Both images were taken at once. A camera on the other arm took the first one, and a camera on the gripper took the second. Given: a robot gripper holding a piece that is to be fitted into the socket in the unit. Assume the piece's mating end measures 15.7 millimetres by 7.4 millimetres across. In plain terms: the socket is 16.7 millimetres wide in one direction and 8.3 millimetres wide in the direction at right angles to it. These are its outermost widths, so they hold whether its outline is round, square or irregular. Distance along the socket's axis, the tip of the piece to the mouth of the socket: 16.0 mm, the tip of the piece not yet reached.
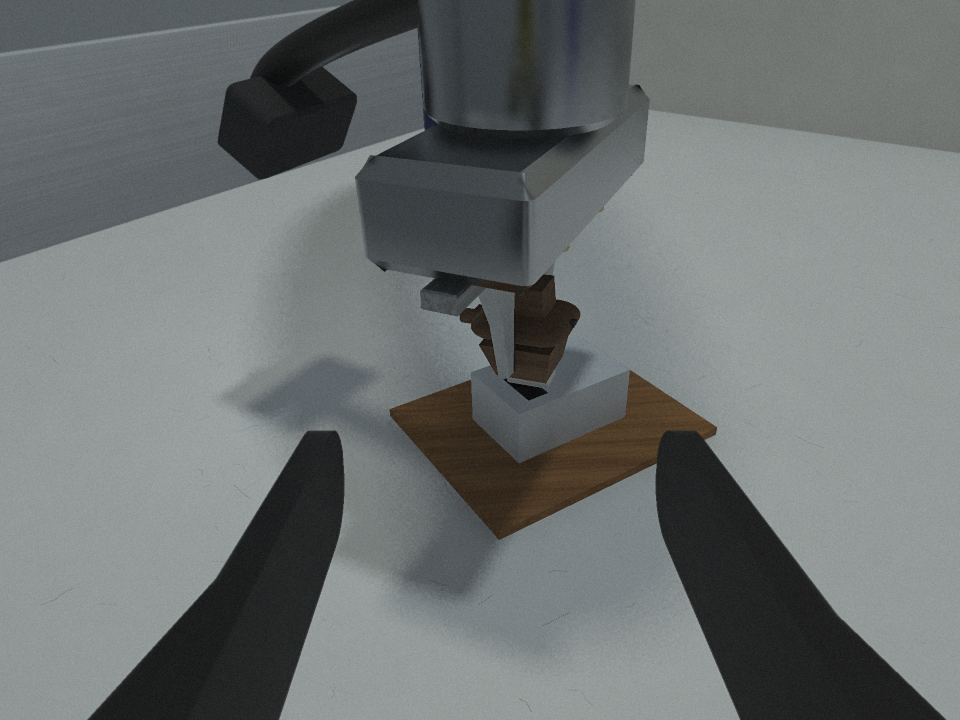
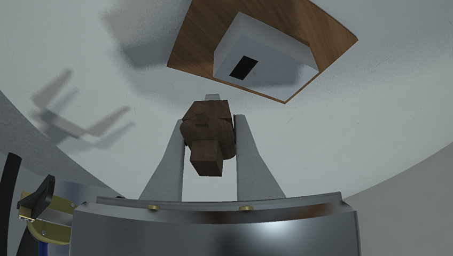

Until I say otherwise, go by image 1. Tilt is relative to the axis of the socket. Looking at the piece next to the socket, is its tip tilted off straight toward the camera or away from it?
Its tip is tilted off away from the camera.

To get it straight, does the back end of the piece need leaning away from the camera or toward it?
Away from the camera

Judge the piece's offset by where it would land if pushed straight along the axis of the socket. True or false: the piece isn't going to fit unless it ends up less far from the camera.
False

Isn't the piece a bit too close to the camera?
Yes

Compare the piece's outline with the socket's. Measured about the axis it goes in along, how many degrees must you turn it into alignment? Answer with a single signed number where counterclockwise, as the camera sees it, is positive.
-33.1 degrees

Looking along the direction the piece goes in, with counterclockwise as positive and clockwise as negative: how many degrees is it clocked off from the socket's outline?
33.1°

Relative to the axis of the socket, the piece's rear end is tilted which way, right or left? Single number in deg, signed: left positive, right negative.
5.1

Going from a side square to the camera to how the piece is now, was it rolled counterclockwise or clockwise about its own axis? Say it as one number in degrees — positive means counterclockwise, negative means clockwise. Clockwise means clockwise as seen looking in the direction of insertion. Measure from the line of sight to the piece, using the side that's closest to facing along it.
-24.7

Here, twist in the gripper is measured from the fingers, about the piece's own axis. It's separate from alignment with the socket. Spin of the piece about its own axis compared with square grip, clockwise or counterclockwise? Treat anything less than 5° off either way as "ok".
ok

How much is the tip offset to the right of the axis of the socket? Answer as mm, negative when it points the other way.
2.2

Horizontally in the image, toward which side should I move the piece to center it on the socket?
The left.

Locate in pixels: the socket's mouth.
x=525, y=386

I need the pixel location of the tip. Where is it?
x=531, y=379

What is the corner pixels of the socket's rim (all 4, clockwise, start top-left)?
x=504, y=379, x=522, y=373, x=546, y=392, x=528, y=399

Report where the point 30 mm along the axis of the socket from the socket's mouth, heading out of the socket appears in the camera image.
x=525, y=319

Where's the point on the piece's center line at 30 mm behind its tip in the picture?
x=524, y=307

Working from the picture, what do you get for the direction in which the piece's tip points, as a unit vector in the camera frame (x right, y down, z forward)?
[0.12, 0.83, 0.55]

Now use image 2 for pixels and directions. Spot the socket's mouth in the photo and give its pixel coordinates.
x=243, y=68

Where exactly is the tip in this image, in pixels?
x=214, y=102

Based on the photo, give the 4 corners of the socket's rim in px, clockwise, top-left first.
x=244, y=56, x=257, y=61, x=242, y=79, x=230, y=75

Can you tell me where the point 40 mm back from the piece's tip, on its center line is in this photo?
x=206, y=169

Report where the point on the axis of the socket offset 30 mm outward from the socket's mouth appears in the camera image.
x=246, y=112

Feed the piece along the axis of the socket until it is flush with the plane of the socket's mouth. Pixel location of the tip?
x=215, y=81

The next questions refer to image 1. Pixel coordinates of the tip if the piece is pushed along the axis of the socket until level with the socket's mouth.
x=530, y=415
